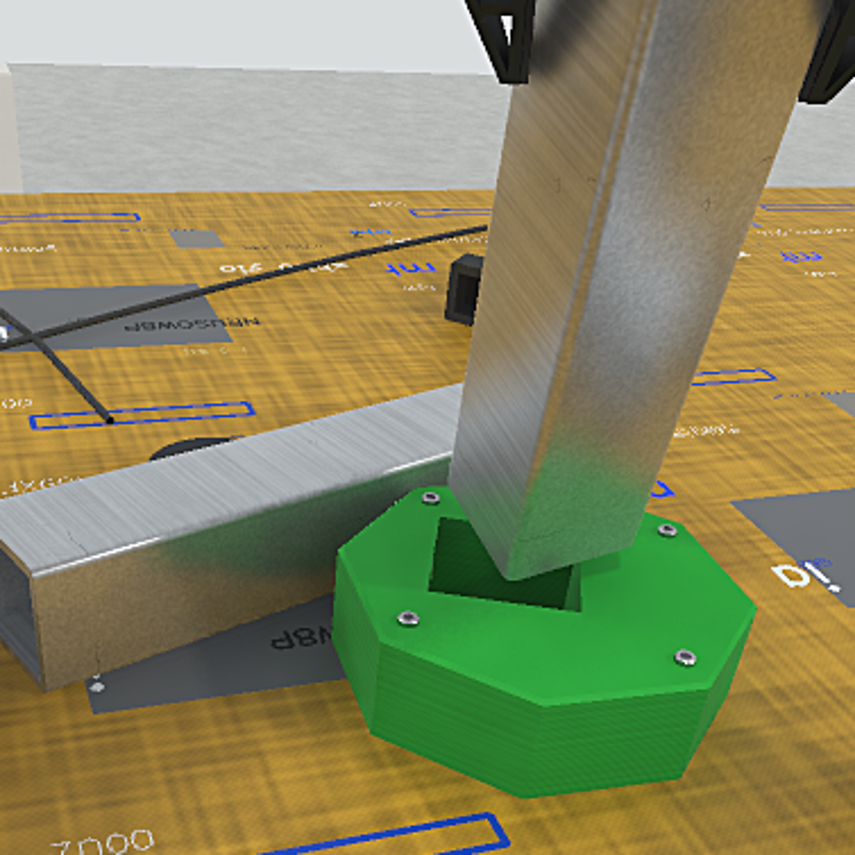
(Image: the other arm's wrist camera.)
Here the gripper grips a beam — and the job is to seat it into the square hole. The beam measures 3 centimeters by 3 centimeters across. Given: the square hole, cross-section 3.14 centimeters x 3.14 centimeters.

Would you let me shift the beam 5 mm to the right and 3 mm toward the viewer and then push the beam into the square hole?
No. That move goes the wrong way. Swing the beam's back end 2° to the left and 18° away from the viewer, pivoting on its tip. Turn it 31° clockwise, as seen from its back end. Shift the beam 5 mm to the left and 3 mm toward the viewer. Then push it straight in.

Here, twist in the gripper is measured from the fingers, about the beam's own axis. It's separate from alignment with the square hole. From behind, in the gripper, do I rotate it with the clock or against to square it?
with
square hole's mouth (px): [507, 562]
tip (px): [539, 511]
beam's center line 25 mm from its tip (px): [563, 420]
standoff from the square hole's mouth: 12 mm
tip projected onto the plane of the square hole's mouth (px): [530, 559]
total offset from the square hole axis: 5 mm
